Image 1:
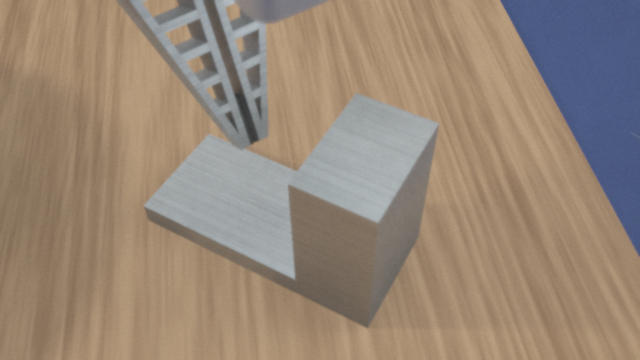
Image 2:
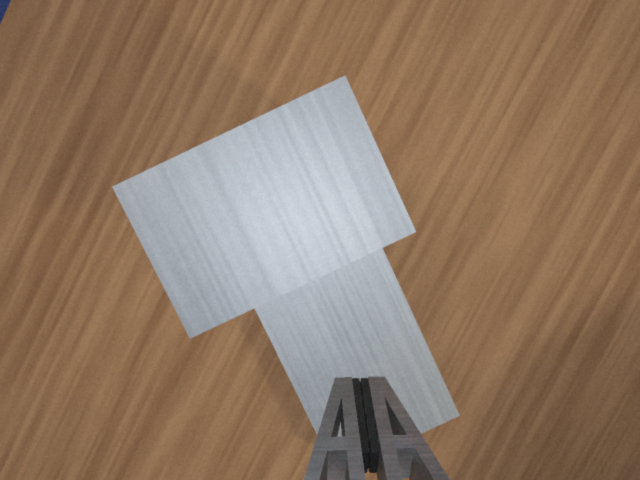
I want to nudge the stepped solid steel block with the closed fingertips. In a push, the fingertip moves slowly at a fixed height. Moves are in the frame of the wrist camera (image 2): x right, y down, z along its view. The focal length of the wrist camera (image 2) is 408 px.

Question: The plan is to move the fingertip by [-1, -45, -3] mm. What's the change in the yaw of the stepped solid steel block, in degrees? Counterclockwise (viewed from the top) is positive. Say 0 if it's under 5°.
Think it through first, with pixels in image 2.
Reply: The push goes from [359, 388] to [356, 182].
In image 2, it goes mostly up.
The center of mass is at [302, 252]. Projected to the push's height, it's at [300, 262].
The push's line passes right of the center of mass.
Pushing up, right of the center of mass, turns it counterclockwise.
Answer: 20

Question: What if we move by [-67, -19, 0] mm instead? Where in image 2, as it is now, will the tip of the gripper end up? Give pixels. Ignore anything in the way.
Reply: [55, 301]

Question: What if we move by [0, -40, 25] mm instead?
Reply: [350, 214]

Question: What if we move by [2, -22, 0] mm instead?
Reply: [368, 287]

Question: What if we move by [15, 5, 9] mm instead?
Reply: [415, 395]
